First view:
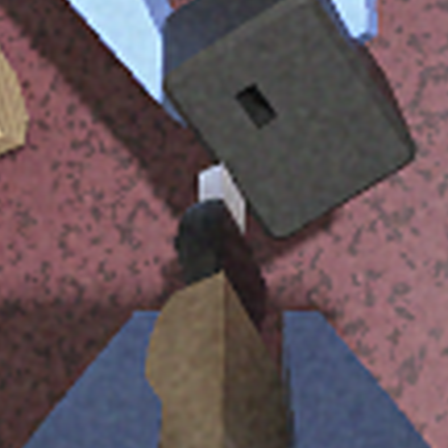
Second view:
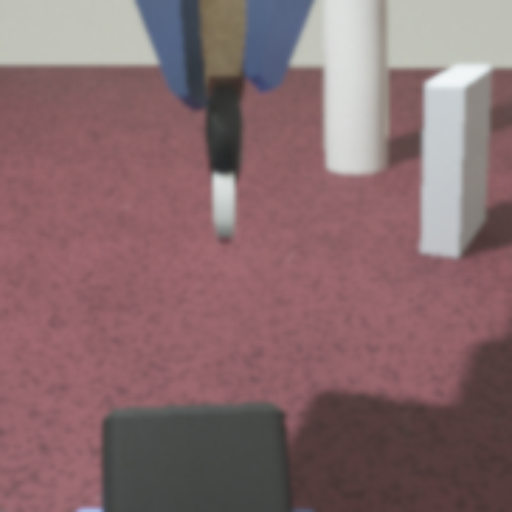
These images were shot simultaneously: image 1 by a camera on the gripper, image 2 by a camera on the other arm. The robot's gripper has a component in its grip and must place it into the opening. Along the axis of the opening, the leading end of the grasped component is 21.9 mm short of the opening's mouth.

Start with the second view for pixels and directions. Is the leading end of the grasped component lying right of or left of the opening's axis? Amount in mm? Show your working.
Tip at (224, 240), opening at (209, 415)
Gap along the axis ≈ 21.9 mm
Pushed straight in, it lands at (234, 408)
Its miss has a component of 25.9 px right
Scale that way ≈ 8.0 px/mm
Offset = 25.9 / 8.0 = 3.2 mm
=> Right, 3.2 mm
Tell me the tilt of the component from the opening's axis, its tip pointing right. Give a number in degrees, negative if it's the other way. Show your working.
Tip at (224, 240)
30 mm back along its center line: (224, 51)
If it were straight, that would be at (212, 51)
The difference has a component of 11.8 px right
At about 6.76 px/mm, that's 11.8 / 6.76 = 1.7 mm
Its rear end leans asin(1.7 / 30) = 3° that way, so its tip points left
=> -3
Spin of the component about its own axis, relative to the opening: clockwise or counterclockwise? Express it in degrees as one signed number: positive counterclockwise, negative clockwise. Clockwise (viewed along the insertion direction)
-7
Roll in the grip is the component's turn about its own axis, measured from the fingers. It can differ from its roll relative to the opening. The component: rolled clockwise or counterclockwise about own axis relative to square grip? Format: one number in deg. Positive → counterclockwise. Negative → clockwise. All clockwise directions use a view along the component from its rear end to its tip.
26
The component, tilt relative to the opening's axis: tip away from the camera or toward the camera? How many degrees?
Toward, 1 deg
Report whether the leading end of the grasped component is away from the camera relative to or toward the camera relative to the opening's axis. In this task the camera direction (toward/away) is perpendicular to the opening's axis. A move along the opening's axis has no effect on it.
Toward
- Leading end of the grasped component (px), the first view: (222, 178)
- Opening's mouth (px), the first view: (256, 106)
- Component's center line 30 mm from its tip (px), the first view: (220, 377)
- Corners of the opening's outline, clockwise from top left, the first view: (234, 96), (254, 83), (278, 117), (258, 130)
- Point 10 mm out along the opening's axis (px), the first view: (262, 145)
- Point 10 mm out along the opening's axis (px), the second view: (205, 338)
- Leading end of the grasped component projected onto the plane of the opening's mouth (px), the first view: (215, 88)
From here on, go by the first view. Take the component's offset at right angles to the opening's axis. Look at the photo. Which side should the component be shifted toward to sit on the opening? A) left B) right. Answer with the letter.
B
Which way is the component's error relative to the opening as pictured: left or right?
Left
